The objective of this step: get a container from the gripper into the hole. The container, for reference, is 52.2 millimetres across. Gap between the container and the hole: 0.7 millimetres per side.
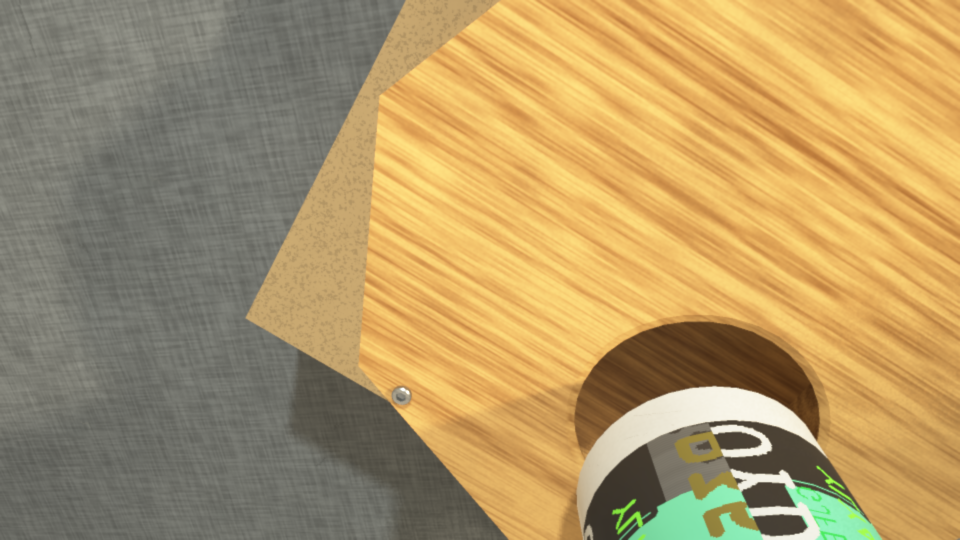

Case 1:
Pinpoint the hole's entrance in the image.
(693, 428)
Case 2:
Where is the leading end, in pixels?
(695, 483)
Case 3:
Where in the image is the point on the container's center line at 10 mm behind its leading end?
(708, 516)
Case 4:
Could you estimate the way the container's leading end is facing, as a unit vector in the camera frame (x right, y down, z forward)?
[-0.01, -0.41, 0.91]
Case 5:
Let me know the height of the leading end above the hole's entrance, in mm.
10
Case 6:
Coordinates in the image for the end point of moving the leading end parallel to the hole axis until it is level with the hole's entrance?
(691, 453)
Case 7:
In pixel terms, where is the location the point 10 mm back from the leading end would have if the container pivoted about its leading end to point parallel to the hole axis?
(700, 515)
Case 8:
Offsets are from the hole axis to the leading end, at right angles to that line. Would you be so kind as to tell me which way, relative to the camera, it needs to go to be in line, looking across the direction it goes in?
Toward the camera
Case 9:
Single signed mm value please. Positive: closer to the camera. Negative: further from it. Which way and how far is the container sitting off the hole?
-7
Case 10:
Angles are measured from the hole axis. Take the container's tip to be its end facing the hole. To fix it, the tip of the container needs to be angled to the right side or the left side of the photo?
It needs to be angled to the right side.
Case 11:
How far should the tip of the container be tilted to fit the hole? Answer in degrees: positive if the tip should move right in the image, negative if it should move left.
+9.5°
